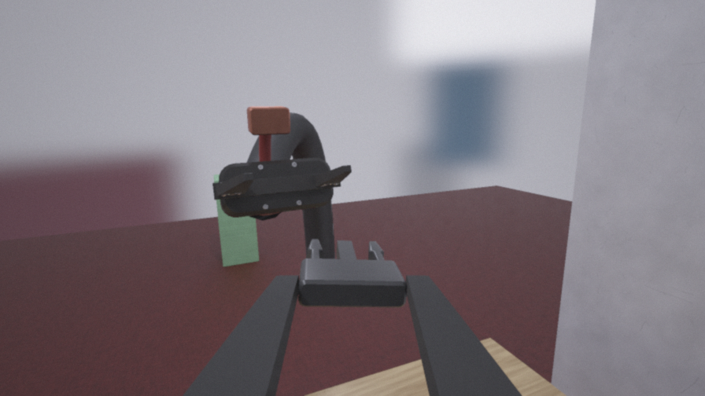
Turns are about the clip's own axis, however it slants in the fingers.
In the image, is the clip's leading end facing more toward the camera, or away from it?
Away
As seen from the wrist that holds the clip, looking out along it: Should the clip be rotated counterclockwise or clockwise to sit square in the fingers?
Counterclockwise
